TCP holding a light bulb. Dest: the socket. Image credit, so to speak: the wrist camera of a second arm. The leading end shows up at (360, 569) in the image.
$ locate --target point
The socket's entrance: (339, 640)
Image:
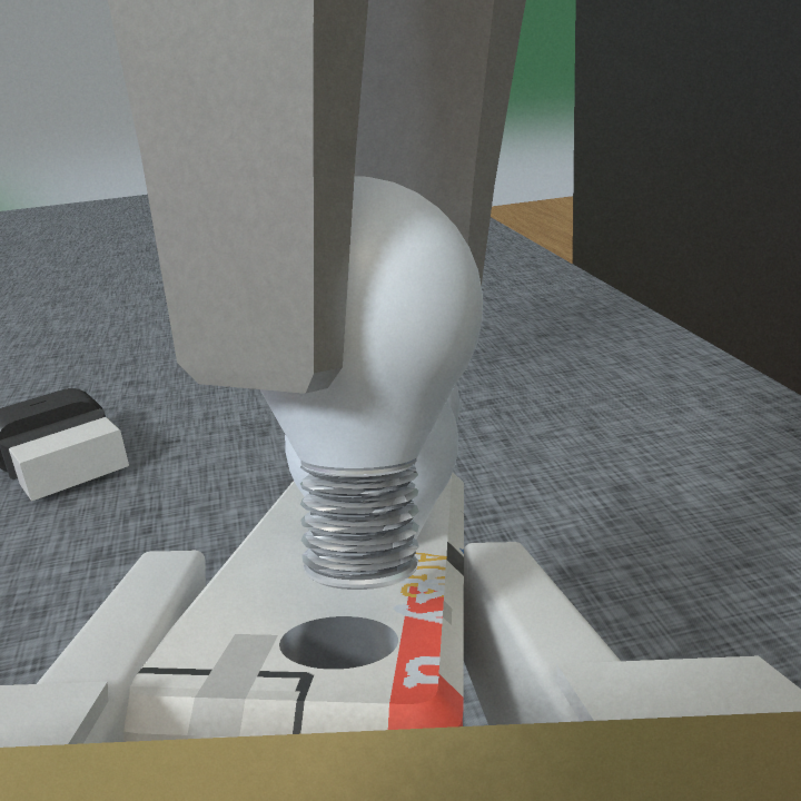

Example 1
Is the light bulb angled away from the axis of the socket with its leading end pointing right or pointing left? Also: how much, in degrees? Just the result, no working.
0 degrees
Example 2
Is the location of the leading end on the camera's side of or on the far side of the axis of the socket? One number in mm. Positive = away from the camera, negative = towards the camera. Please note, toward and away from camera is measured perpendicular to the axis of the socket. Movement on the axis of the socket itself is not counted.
-1.3
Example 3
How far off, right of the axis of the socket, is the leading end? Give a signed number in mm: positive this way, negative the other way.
2.4
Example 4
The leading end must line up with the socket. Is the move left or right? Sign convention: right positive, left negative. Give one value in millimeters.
-2.4
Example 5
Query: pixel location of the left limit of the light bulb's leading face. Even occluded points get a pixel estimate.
(304, 571)
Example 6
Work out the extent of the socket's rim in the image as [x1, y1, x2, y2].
[279, 616, 398, 669]
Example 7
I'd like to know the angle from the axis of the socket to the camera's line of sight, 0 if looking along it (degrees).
65 degrees
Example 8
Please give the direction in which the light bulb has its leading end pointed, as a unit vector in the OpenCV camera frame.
[0.01, 0.99, 0.15]
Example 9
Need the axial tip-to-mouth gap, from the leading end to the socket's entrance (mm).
8.2 mm
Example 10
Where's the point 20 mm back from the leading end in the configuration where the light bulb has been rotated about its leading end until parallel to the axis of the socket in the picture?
(357, 374)
